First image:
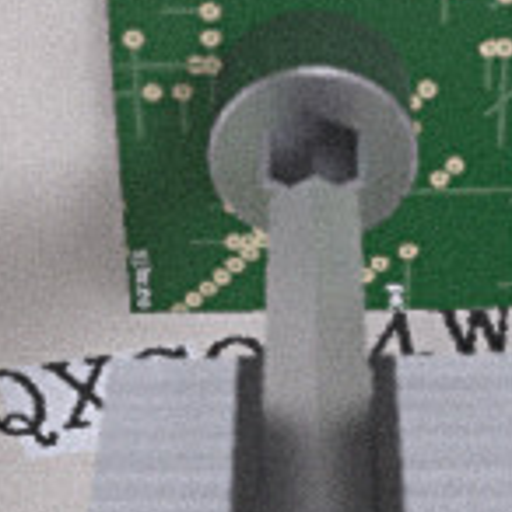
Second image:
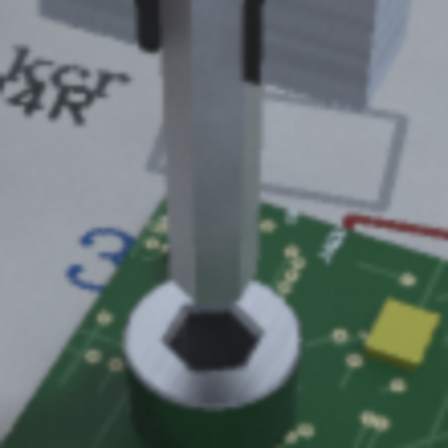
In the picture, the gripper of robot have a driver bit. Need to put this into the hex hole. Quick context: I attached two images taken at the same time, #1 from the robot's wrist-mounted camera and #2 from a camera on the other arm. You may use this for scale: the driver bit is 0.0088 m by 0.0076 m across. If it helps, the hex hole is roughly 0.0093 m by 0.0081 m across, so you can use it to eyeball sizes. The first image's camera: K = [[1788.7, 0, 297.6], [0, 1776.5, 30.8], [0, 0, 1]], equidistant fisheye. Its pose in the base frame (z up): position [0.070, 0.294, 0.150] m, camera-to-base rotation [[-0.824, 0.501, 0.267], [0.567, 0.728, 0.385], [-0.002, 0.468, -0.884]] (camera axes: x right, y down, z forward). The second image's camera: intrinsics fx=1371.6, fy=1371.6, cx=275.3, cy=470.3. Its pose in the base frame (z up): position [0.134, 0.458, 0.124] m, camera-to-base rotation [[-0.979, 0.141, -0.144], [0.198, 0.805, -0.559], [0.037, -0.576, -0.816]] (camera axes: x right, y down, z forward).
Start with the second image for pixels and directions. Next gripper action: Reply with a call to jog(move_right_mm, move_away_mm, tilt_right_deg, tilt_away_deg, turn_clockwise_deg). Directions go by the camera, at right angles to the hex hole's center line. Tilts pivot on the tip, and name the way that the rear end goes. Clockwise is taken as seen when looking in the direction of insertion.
jog(0.0, 0.0, 0, 0, 0)
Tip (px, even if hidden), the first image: (314, 215)
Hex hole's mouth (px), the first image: (313, 160)
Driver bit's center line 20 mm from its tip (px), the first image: (316, 360)
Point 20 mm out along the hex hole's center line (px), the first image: (314, 292)
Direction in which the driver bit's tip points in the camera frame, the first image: [0.00, -0.47, 0.88]
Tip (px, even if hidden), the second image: (213, 278)
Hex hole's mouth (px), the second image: (213, 335)
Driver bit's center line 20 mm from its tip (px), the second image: (213, 120)
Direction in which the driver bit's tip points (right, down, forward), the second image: [-0.04, 0.58, 0.82]
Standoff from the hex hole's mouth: 8.8 mm
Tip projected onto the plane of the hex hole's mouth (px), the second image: (213, 336)
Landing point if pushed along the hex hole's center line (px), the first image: (313, 160)
